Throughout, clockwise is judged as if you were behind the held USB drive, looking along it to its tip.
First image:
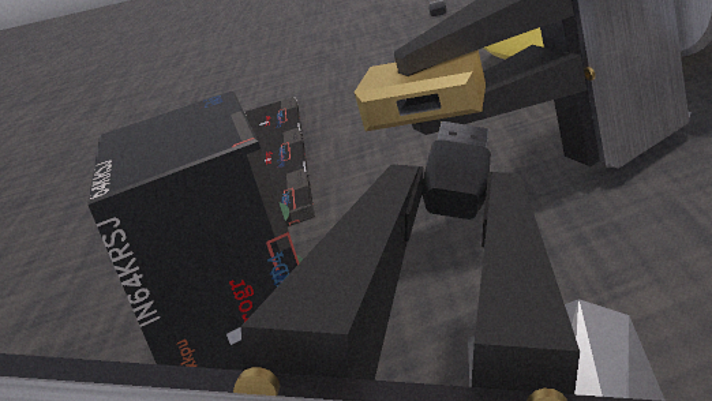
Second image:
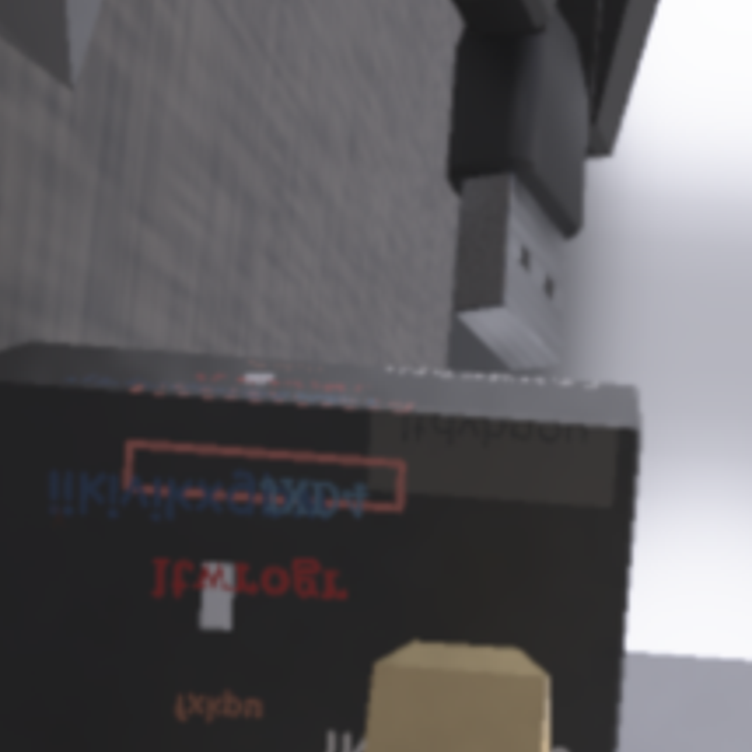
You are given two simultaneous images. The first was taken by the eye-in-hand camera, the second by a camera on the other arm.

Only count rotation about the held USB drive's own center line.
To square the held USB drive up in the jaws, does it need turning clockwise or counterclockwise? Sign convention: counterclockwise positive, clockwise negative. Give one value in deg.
6

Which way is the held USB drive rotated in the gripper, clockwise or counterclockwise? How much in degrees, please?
Clockwise, 6°
